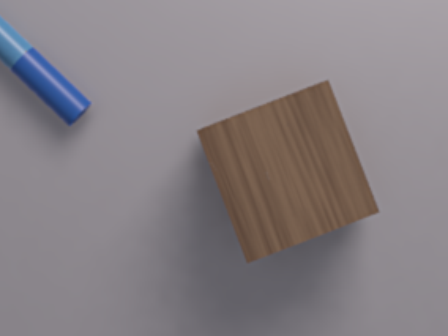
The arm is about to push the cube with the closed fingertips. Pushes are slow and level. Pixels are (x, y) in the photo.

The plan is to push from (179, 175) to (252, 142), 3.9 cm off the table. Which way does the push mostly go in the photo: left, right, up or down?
right

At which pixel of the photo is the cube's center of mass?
(286, 167)

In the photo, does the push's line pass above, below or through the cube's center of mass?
Above it

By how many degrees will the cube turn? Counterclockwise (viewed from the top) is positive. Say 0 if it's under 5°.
-28
